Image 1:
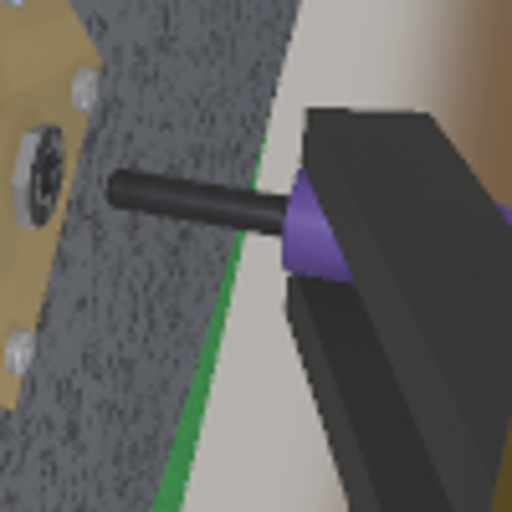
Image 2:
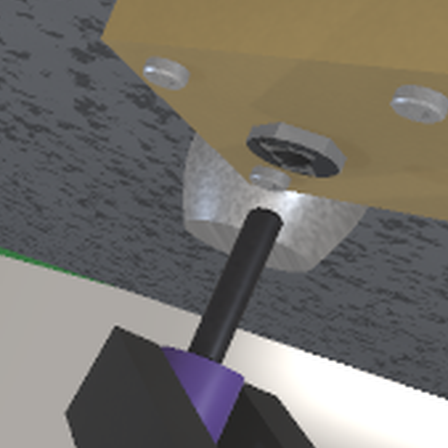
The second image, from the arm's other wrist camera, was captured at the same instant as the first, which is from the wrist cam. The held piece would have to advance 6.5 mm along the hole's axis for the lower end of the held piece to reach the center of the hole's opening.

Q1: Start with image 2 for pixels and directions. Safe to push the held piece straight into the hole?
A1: Yes. It's lined up and straight, so push it straight in.
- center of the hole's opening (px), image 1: (46, 176)
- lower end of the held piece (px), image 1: (110, 187)
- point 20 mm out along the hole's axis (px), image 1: (246, 210)
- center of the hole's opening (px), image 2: (292, 157)
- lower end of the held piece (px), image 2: (268, 212)
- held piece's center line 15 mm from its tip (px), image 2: (213, 337)
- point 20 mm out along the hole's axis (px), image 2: (218, 325)
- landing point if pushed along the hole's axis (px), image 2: (292, 157)
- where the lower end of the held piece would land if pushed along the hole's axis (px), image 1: (46, 176)
